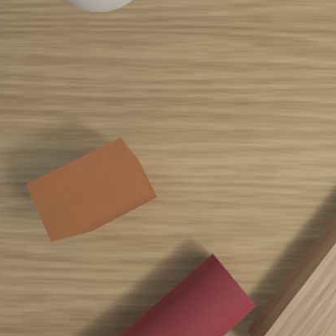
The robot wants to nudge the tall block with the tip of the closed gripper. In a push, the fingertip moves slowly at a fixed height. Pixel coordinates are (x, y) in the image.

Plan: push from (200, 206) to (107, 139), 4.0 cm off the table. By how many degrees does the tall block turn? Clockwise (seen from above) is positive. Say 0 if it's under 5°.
-61
